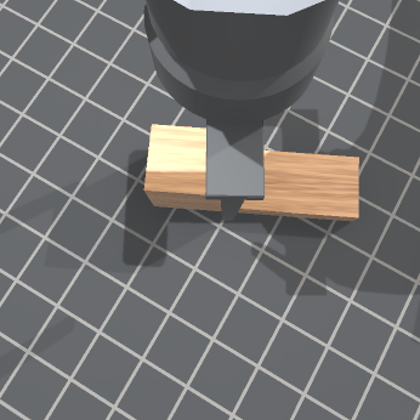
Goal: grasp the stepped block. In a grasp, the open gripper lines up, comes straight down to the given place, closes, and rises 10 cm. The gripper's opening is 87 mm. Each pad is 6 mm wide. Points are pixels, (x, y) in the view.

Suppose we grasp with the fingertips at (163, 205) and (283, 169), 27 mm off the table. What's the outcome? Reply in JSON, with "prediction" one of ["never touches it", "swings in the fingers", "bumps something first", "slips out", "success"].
{"prediction": "slips out"}
